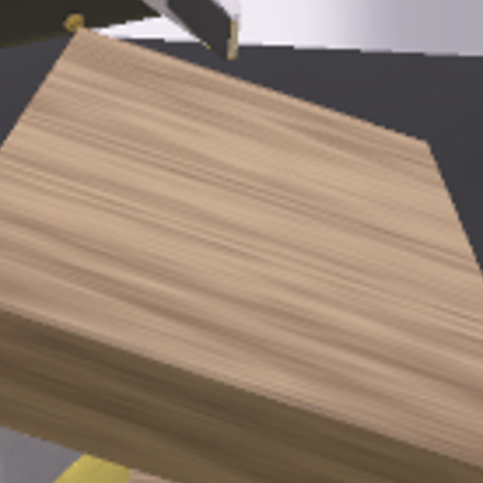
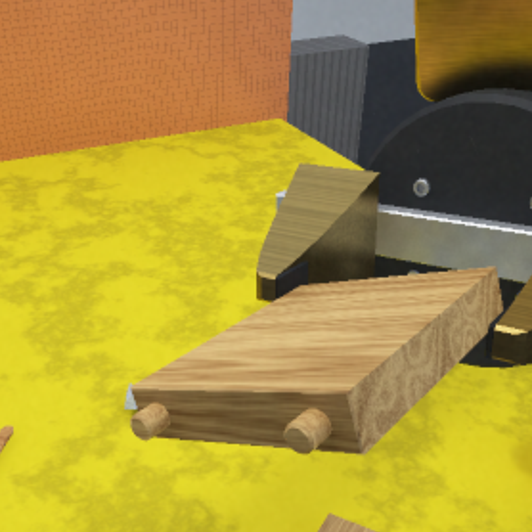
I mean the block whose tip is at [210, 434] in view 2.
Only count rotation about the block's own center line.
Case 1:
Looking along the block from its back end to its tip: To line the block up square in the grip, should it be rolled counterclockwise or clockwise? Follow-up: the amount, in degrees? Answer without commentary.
Counterclockwise, 16°

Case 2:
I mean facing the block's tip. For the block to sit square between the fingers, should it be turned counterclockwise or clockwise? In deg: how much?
Clockwise, 16°
